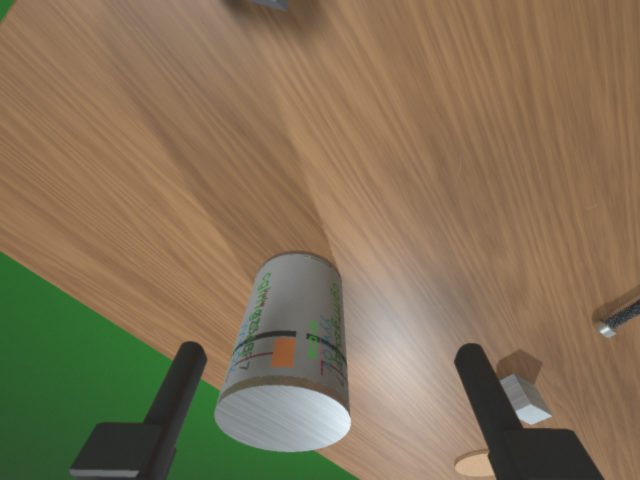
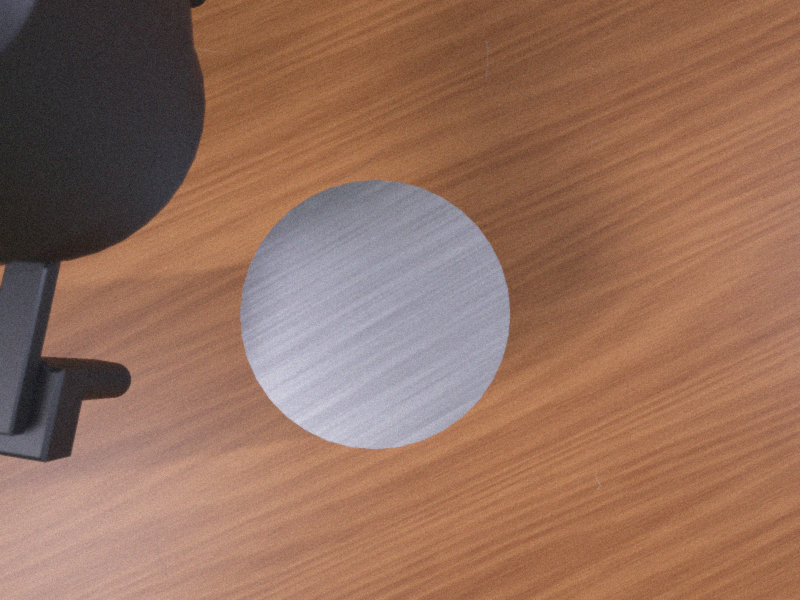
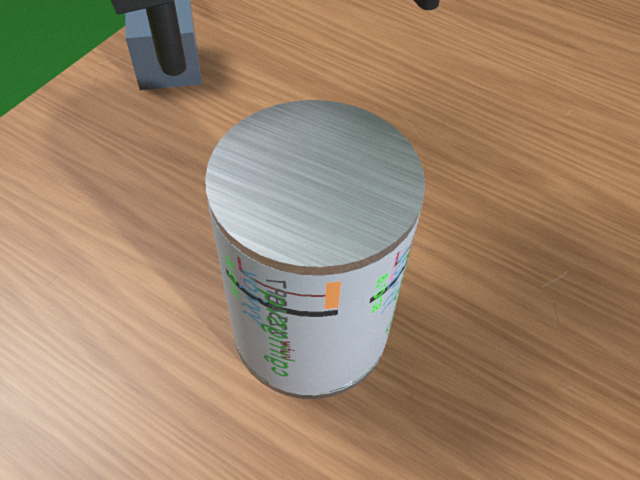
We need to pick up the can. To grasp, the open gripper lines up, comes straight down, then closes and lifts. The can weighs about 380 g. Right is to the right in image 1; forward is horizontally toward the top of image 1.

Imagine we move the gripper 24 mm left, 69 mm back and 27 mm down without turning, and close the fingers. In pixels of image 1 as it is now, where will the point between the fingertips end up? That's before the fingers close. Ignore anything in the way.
[287, 382]

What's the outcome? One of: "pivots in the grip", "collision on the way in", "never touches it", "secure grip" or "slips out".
secure grip

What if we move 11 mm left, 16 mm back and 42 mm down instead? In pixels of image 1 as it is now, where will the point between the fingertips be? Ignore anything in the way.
[307, 303]

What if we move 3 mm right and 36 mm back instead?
[333, 400]
